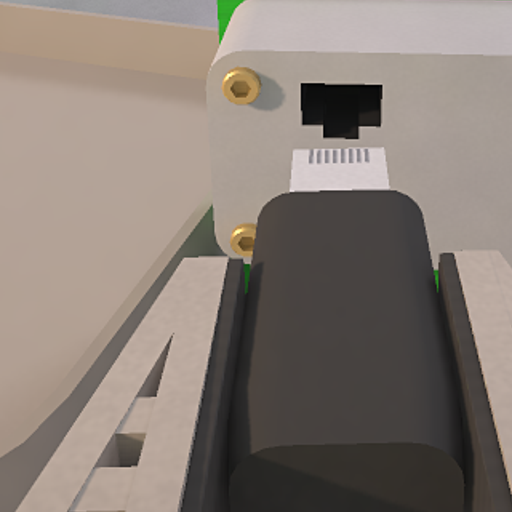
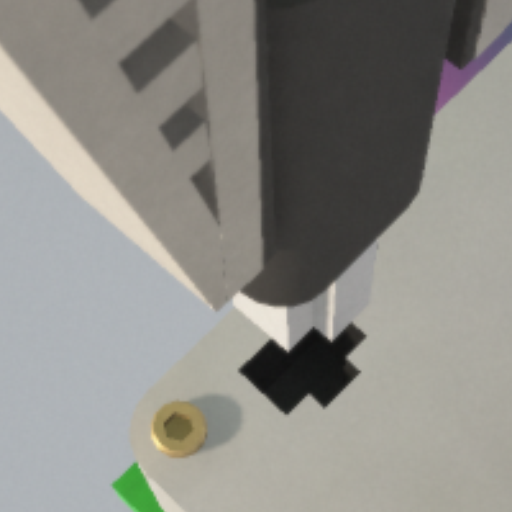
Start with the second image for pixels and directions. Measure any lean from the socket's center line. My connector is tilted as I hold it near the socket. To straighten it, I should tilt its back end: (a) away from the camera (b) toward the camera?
b

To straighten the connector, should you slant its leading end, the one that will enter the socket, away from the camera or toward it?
away

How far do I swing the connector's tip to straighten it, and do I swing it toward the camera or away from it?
3°, away from the camera
